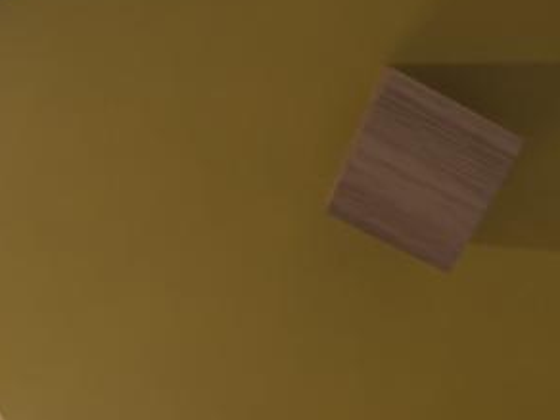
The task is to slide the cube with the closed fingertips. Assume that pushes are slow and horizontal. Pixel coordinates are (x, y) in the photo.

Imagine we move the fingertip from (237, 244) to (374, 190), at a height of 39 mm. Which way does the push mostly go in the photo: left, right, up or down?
right

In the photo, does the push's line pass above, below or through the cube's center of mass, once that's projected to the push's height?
Through it

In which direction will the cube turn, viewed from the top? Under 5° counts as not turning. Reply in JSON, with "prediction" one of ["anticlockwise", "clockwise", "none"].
{"prediction": "none"}
